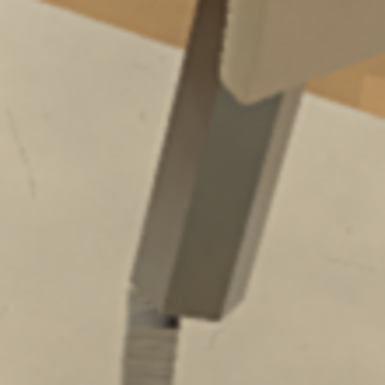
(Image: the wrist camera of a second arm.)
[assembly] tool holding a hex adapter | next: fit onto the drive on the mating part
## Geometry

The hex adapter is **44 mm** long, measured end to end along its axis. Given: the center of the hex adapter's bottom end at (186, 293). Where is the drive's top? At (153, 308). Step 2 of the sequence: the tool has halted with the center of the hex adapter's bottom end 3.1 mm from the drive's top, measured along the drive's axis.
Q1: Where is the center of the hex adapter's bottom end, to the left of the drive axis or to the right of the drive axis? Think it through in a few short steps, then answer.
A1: Lower end at (186, 293), drive at (153, 308)
Gap along the axis ≈ 3.1 mm
Pushed straight on, it lands at (183, 311)
Its miss has a component of 30.2 px to the right
Scale that way ≈ 8.34 px/mm
Offset = 30.2 / 8.34 = 3.6 mm
=> Right
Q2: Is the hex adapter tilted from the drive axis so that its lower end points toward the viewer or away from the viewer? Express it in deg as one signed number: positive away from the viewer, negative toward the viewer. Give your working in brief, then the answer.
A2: If it were straight, the hex adapter would be seen about 44° from end-on
It's seen about 62° from end-on
Its top leans 62 - 44 = 18° away from the viewer, so its lower end points toward the viewer
=> -18
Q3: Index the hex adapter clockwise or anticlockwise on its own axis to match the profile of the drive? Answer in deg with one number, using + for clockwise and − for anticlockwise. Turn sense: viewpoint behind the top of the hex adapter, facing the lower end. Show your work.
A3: Across its lower end, its midline runs from (132, 284) to (239, 301)
Matched to the drive, that would run from (132, 283) to (239, 302)
So it's rolled about 2° anticlockwise
=> 2
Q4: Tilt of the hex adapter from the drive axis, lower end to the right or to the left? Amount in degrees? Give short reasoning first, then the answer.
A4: Lower end at (186, 293)
20 mm back along its center line: (227, 137)
If it were straight, that would be at (202, 164)
The difference has a component of 21.9 px to the right
At about 9.02 px/mm, that's 21.9 / 9.02 = 2.4 mm
Its top leans asin(2.4 / 20) = 7° that way, so its lower end points to the left
=> Left, 7°
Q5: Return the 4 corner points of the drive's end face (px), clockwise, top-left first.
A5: (127, 287), (180, 290), (180, 329), (126, 326)
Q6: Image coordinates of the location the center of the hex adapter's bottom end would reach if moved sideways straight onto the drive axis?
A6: (155, 289)
